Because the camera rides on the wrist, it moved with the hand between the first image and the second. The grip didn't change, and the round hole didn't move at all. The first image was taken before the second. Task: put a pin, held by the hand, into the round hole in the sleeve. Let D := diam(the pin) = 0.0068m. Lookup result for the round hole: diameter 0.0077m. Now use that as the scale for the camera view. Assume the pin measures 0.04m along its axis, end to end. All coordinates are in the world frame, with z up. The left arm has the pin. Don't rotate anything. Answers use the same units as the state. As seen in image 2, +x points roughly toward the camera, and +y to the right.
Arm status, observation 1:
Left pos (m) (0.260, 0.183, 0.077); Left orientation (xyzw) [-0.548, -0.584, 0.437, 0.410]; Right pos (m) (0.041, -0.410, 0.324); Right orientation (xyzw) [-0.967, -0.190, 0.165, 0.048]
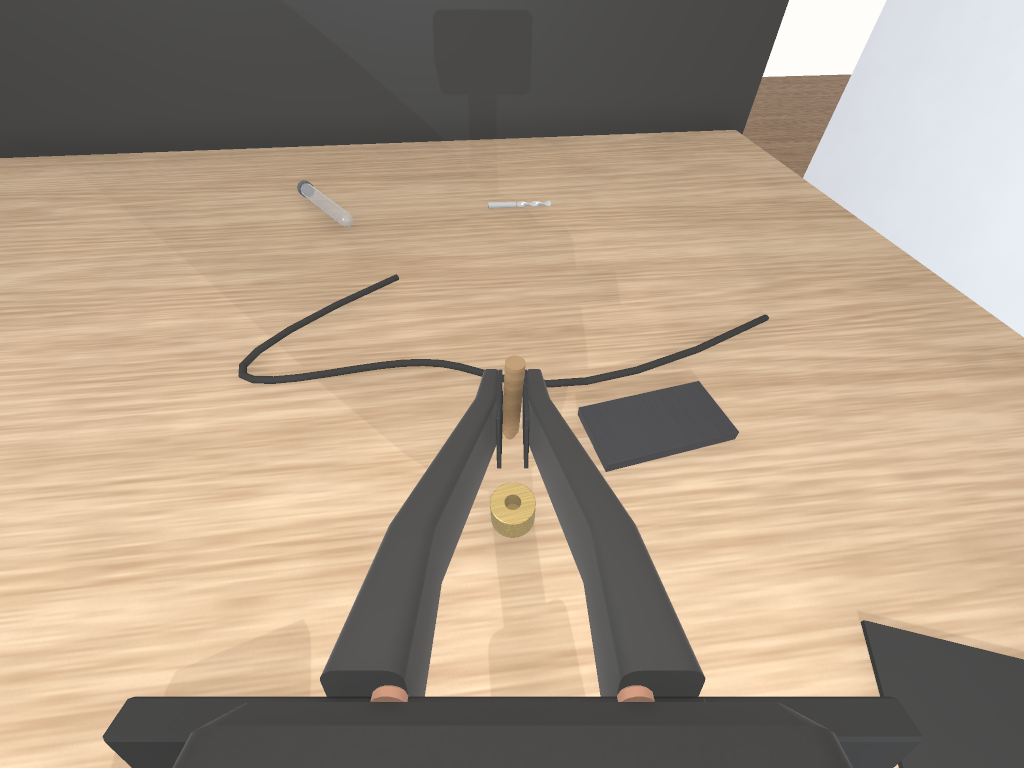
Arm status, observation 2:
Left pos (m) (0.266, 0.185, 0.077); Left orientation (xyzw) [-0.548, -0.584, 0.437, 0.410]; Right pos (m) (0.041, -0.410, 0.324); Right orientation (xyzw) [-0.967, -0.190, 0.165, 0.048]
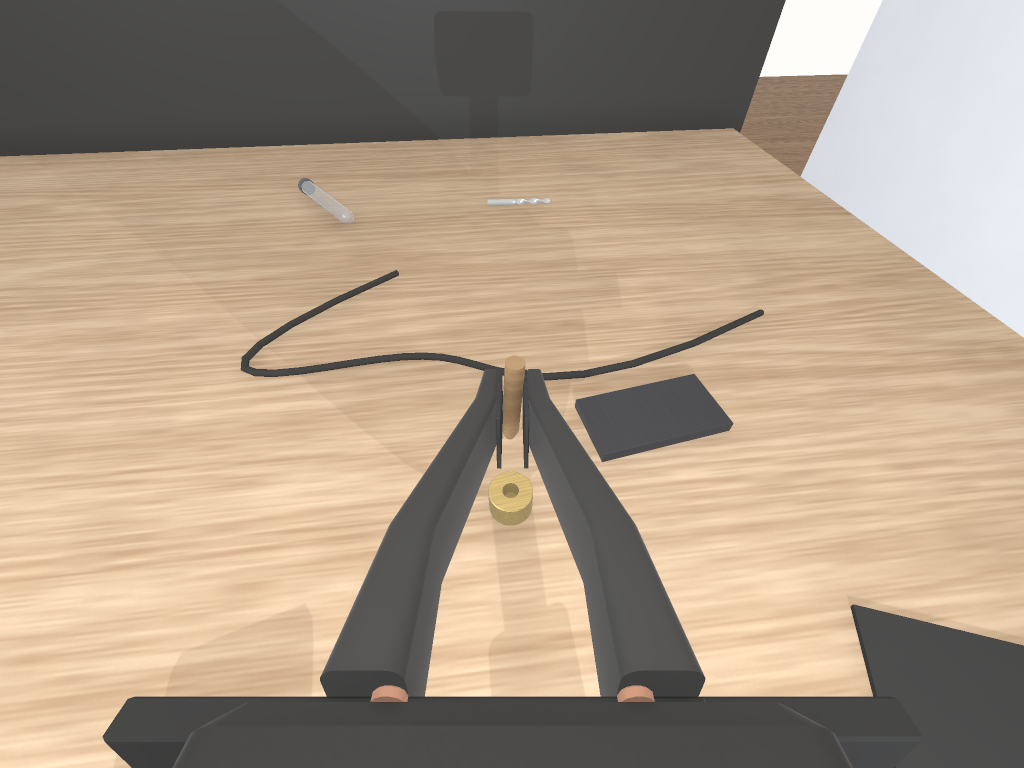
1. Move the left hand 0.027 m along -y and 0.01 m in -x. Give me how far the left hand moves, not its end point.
(-0.010, -0.027, 0.000)
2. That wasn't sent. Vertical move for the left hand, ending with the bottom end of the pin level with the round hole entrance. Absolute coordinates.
(0.266, 0.185, 0.035)
